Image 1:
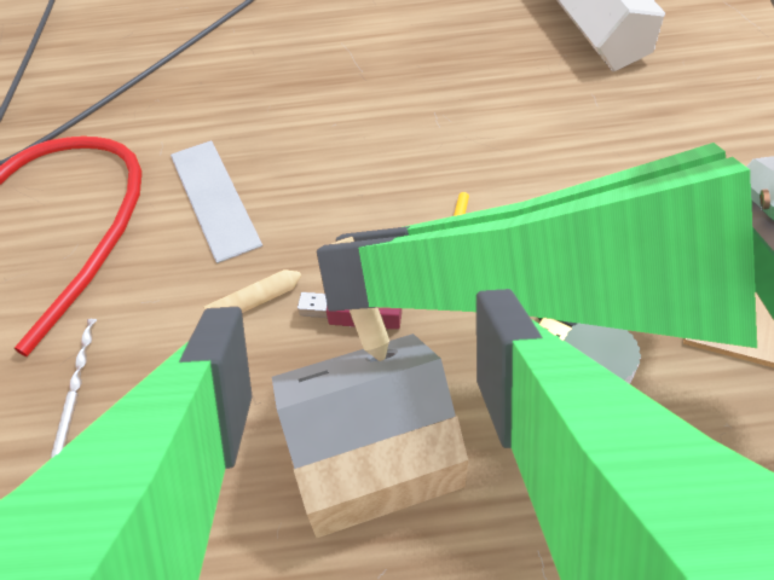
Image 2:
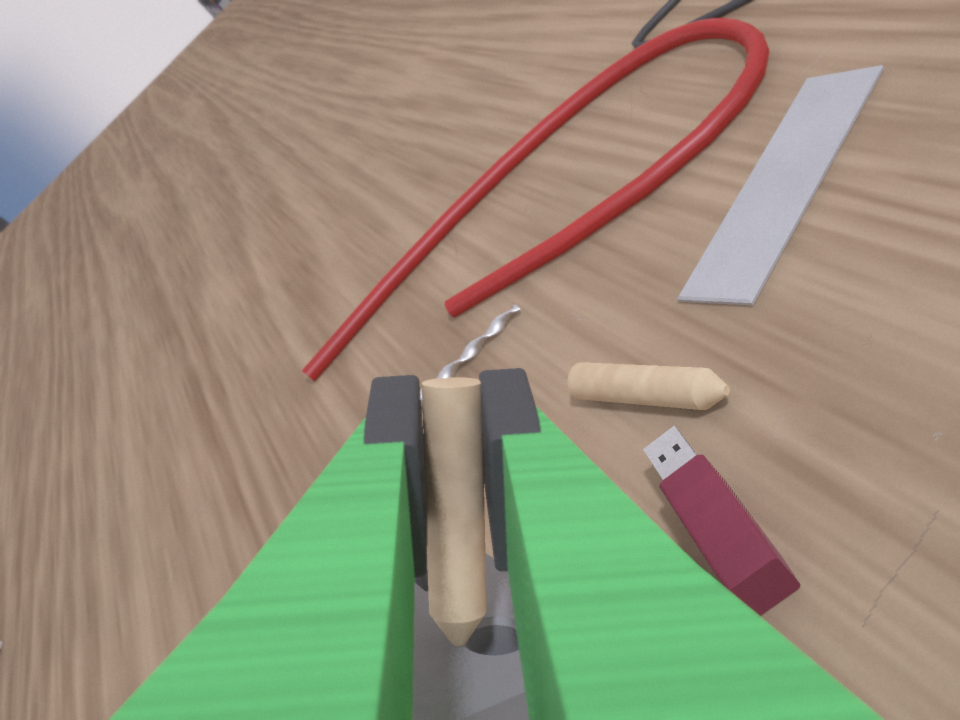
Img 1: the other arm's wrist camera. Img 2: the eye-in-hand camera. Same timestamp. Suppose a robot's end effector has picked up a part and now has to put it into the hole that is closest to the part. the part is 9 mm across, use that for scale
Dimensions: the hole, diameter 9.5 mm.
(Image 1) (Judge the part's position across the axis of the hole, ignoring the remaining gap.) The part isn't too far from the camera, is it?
No, it isn't.

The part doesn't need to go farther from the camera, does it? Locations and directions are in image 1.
Yes, it does.

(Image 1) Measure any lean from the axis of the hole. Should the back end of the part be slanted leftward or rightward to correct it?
It should be slanted rightward.

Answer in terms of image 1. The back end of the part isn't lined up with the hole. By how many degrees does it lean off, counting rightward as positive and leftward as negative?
-5°

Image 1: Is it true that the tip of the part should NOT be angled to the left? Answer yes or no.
no

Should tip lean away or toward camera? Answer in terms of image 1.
away
